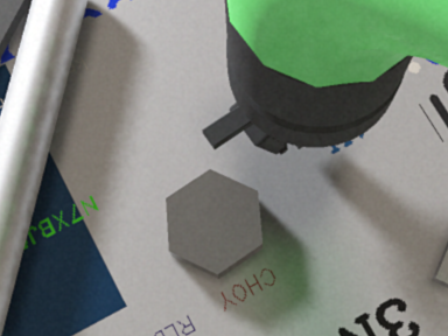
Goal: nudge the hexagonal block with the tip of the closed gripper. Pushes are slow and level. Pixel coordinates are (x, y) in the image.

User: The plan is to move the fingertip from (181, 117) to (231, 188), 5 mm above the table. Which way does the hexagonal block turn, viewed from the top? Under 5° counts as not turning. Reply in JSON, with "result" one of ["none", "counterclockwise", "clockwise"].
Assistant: {"result": "clockwise"}
